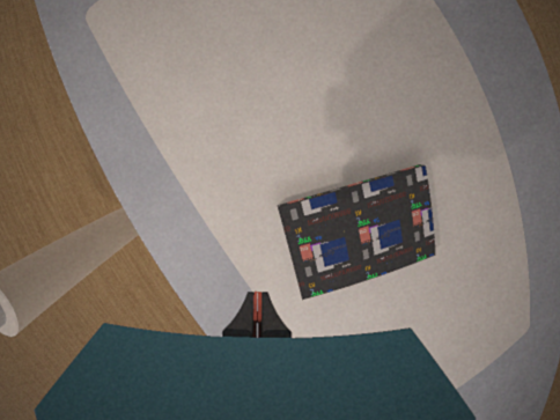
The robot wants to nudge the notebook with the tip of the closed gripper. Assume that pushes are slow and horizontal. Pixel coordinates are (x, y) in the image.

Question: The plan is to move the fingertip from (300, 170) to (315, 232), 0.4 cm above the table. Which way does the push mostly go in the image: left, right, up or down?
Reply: down

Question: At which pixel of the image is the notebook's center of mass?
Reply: (364, 232)

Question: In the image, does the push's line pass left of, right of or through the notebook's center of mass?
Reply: Left of it

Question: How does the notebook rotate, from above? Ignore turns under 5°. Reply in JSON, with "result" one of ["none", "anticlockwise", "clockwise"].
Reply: {"result": "anticlockwise"}
